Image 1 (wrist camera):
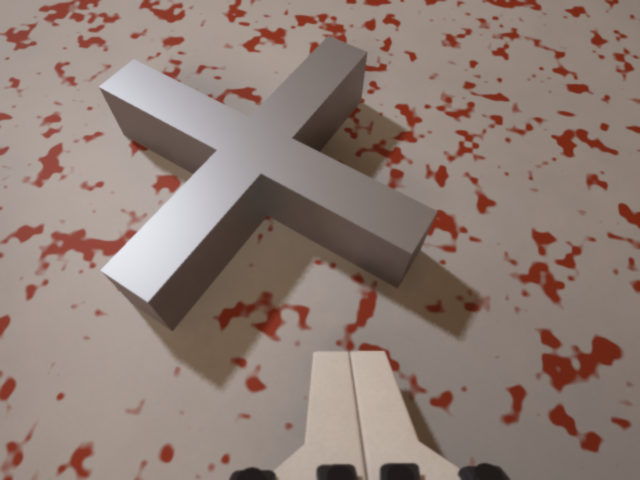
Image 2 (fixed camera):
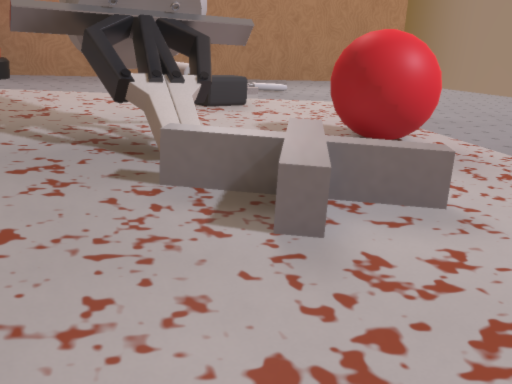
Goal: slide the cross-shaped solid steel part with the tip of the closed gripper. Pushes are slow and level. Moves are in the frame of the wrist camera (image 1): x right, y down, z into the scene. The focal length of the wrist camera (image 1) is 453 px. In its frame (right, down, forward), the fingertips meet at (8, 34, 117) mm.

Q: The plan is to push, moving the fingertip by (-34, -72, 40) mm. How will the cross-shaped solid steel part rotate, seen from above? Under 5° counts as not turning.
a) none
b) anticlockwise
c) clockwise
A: a
